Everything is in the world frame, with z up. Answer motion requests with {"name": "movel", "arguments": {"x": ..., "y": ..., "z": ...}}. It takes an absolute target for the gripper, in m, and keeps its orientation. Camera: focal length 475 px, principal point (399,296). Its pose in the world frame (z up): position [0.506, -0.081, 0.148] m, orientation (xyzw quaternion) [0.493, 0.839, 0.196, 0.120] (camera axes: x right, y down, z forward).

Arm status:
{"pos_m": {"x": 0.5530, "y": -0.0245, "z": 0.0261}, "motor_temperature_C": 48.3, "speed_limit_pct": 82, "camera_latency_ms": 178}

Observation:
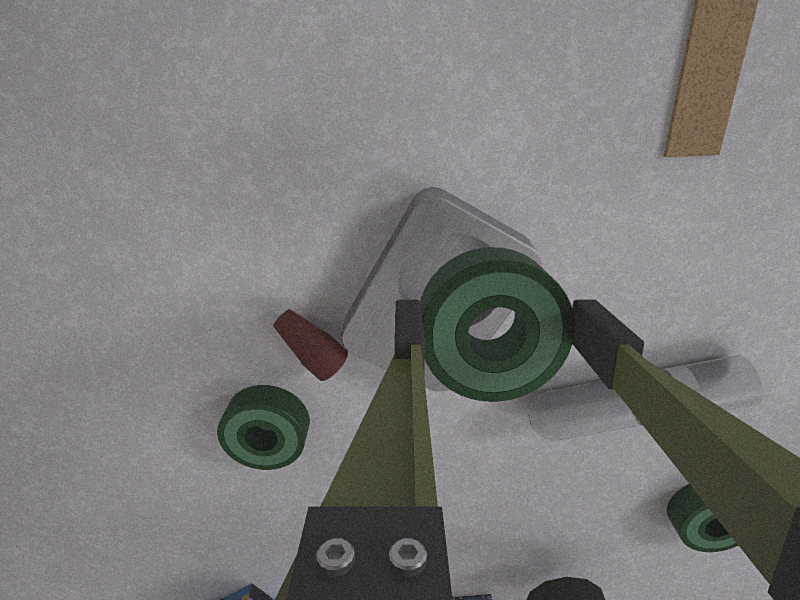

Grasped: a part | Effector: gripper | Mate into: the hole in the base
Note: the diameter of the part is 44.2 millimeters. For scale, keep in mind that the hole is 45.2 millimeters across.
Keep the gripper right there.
{"name": "movel", "arguments": {"x": 0.5530, "y": -0.0245, "z": 0.0261}}
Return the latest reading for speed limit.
82%
